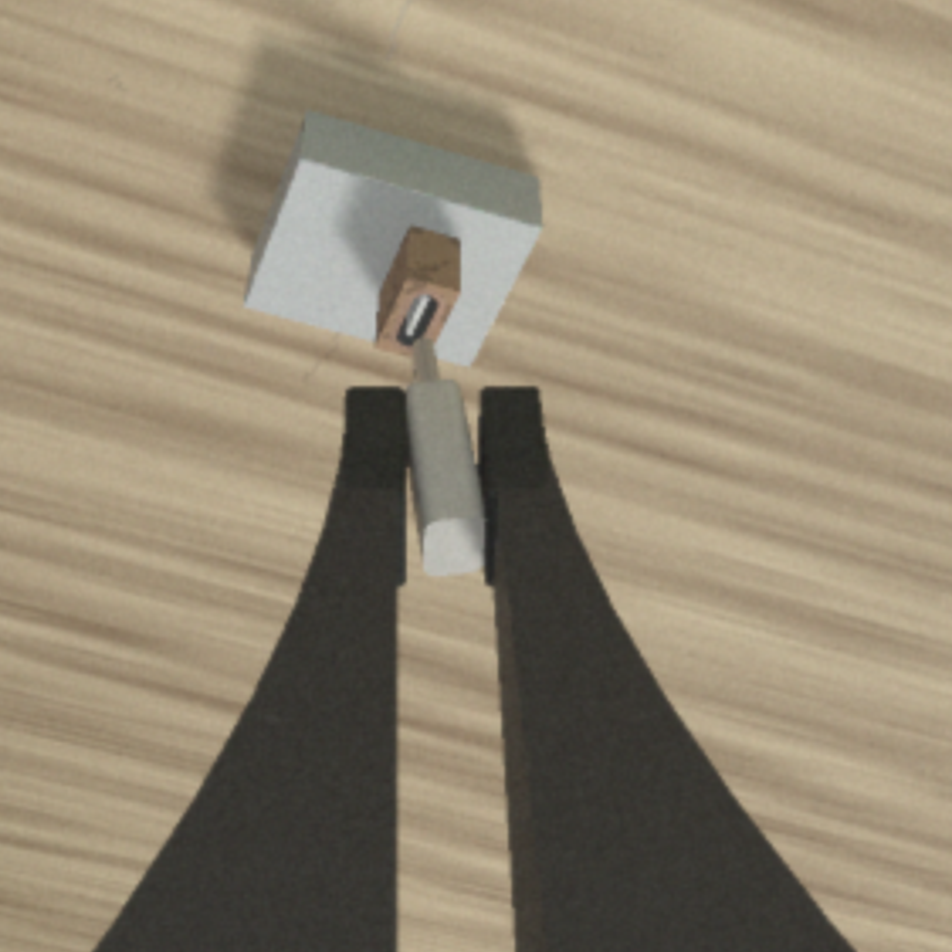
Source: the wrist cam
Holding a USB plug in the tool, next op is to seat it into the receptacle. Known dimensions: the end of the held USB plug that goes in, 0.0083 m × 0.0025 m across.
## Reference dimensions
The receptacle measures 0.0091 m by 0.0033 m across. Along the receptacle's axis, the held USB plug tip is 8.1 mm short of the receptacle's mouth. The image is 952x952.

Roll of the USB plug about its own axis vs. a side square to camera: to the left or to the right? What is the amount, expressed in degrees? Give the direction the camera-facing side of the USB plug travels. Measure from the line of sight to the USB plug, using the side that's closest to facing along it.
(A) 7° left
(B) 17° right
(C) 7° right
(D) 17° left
C

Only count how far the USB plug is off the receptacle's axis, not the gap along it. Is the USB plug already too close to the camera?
Yes

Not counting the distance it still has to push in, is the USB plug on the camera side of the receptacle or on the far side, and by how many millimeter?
On the camera side, 1.8 mm.

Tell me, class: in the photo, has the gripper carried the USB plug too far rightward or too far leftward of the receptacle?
It has carried it too far rightward.

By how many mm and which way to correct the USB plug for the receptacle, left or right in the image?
0.8 mm left

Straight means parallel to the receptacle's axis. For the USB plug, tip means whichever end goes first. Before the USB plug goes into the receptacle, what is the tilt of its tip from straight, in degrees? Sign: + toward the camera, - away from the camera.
+5°

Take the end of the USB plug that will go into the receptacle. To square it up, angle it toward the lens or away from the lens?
Away from the lens

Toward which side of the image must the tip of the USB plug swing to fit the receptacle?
Right

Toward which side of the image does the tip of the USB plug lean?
Left

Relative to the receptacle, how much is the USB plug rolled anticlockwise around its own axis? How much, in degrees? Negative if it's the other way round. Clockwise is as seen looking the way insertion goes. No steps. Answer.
19

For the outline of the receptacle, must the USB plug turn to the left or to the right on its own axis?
Right

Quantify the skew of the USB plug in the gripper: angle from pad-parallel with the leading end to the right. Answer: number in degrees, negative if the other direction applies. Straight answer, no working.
-7
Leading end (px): [422, 359]
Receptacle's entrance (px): [417, 320]
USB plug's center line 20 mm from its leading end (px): [448, 507]
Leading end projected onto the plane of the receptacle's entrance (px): [423, 310]
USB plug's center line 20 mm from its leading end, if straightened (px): [418, 499]
